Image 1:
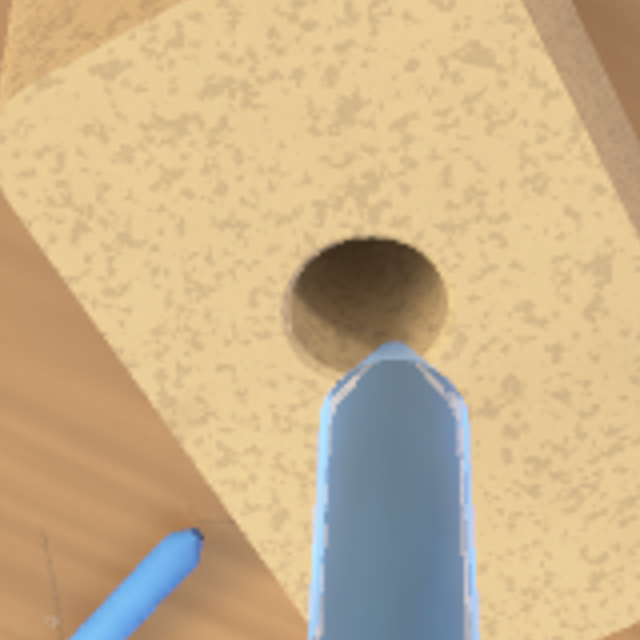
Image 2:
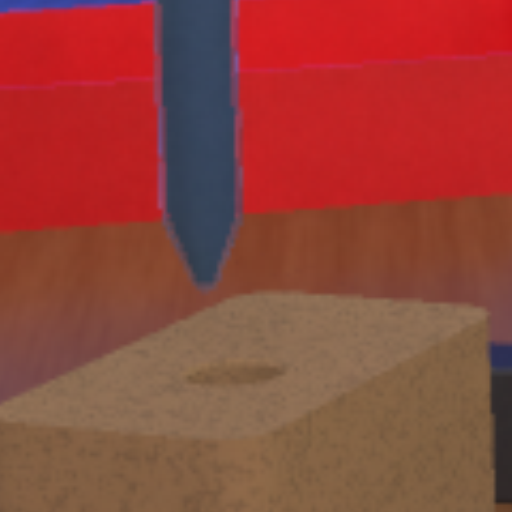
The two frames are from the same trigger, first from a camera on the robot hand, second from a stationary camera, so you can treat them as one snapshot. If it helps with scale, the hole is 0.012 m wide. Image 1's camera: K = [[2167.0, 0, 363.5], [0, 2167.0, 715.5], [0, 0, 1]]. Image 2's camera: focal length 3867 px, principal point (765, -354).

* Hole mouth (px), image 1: (368, 312)
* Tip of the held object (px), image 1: (394, 356)
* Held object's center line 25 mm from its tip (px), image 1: (393, 564)
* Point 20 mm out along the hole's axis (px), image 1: (385, 466)
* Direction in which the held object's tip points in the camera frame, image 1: [0.01, -0.64, 0.77]
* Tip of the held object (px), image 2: (205, 288)
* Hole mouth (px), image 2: (234, 371)
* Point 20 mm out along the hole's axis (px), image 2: (227, 212)
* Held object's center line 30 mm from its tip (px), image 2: (196, 51)
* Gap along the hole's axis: 10.8 mm
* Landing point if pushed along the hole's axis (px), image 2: (209, 374)
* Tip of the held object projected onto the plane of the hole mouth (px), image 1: (384, 278)

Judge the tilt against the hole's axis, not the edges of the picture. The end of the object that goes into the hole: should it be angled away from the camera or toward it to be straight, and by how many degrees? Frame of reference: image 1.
Toward the camera, 2.3°

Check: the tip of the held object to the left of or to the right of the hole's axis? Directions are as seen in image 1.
Right

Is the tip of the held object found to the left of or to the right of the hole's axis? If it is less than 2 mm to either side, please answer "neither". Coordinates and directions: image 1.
neither

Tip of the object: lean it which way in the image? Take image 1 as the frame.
Left

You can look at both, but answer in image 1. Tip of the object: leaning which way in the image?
Right

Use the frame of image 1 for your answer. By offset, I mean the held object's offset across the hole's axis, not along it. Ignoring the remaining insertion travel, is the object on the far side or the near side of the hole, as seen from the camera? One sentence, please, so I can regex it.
It is on the near side.
